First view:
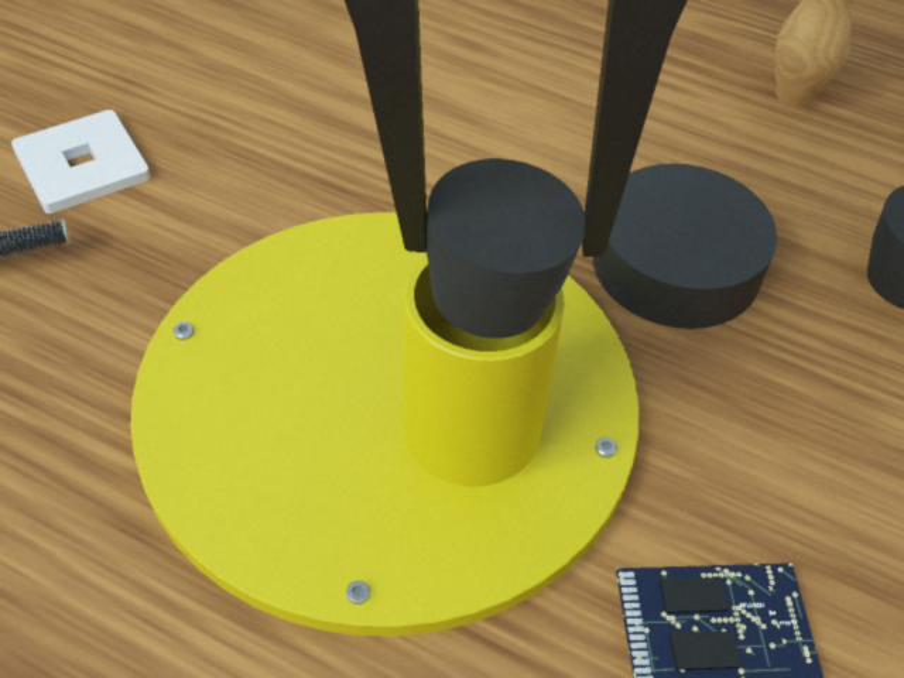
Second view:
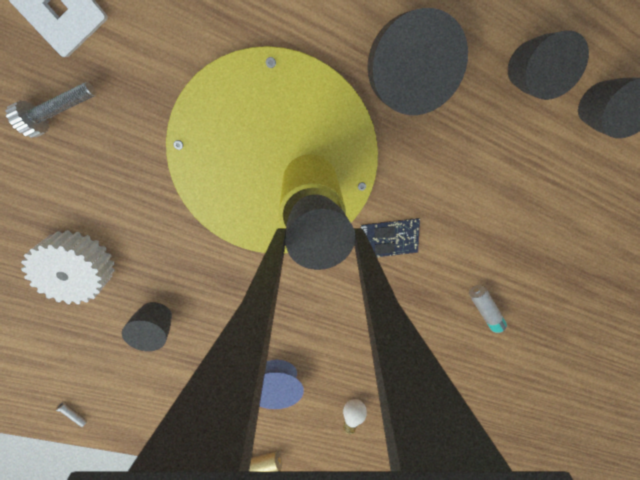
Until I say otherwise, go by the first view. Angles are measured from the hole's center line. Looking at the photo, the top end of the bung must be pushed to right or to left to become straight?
left
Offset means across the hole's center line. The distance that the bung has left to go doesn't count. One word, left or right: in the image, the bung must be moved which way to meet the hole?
left
